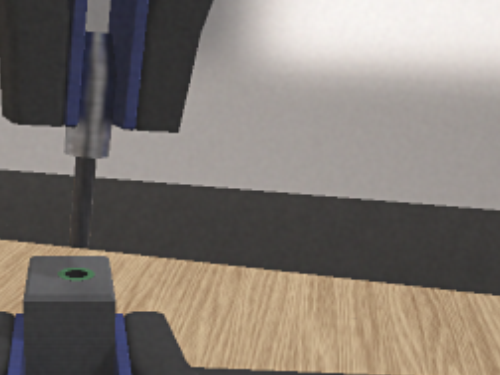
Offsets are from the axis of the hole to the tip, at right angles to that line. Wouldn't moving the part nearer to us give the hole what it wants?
No

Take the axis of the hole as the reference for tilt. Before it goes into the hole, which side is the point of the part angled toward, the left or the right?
It's angled toward the left.

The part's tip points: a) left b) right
a

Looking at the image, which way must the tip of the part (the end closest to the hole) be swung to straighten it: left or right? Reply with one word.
right

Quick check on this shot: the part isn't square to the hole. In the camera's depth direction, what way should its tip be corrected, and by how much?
Away from the camera, 3°
